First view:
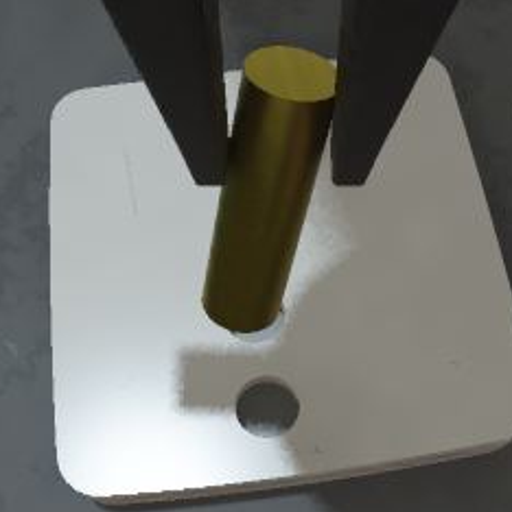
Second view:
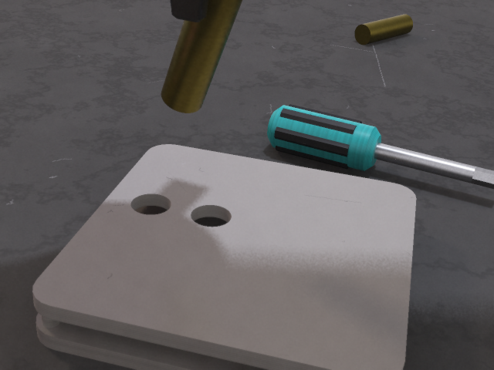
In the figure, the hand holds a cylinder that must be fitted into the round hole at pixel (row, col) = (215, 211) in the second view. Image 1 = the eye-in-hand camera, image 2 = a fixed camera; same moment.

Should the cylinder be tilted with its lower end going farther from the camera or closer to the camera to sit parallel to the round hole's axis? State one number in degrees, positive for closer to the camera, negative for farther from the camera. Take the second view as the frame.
19
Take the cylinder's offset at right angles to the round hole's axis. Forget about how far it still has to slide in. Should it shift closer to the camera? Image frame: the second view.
Yes
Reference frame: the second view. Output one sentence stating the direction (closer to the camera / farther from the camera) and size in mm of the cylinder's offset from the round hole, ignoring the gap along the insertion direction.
The cylinder is 6.1 mm farther from the camera.
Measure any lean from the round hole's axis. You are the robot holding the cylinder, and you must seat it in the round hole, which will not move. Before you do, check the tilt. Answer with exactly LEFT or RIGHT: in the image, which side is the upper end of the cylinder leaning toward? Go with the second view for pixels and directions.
RIGHT
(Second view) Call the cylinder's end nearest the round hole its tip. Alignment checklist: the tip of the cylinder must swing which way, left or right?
right
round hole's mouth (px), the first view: (254,313)
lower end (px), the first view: (240,302)
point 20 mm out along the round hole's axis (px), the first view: (251,279)
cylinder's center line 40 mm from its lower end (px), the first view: (283,114)
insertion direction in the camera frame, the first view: [0.00, 0.52, 0.85]
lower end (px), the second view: (182,97)
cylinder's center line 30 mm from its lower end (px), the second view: (208,21)
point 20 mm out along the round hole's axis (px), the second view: (213,163)
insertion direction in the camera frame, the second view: [-0.07, 0.87, 0.50]
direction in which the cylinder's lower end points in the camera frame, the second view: [-0.32, 0.63, 0.71]
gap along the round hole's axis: 39.7 mm
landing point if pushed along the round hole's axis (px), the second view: (179,205)
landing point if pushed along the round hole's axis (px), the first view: (248,366)
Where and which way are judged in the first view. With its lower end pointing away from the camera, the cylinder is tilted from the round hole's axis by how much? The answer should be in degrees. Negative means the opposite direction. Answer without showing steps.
-20
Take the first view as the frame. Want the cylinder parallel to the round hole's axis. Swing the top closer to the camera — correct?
yes
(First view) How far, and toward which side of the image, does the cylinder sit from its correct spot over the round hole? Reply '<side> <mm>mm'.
left 2.4mm
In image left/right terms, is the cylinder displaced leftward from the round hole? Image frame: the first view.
Yes
